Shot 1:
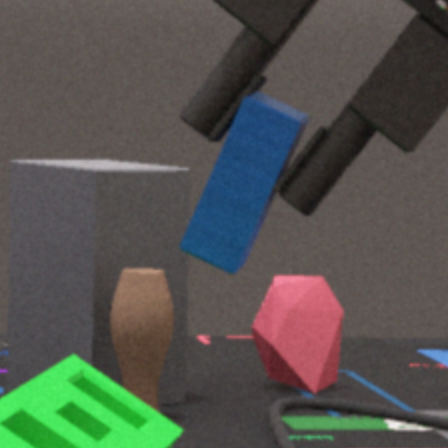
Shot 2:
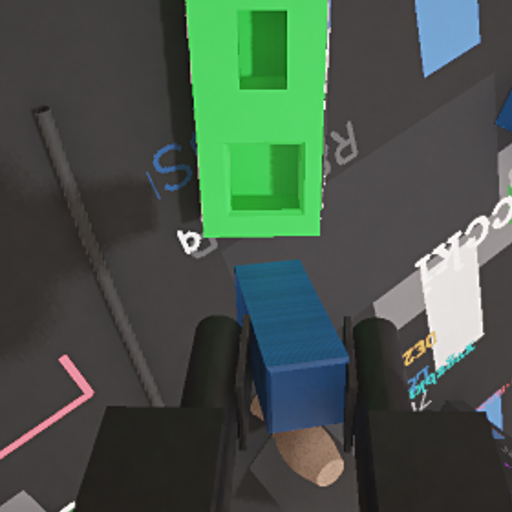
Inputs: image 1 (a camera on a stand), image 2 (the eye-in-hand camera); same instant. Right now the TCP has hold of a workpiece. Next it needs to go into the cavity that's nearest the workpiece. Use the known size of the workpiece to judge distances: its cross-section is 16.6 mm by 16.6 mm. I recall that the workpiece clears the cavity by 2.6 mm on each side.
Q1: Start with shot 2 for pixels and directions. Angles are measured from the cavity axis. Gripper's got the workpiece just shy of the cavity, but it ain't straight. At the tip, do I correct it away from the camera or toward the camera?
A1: Toward
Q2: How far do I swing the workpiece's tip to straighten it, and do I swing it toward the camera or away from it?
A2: 5°, toward the camera
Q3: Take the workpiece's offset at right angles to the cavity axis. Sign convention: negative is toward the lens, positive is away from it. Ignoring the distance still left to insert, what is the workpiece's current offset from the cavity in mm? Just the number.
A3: 9.3
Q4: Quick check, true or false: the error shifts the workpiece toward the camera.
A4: False
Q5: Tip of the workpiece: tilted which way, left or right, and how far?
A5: 10° to the left
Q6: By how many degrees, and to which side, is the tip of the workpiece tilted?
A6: 10° to the left
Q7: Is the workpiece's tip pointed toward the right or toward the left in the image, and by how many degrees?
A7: Toward the left, 10°
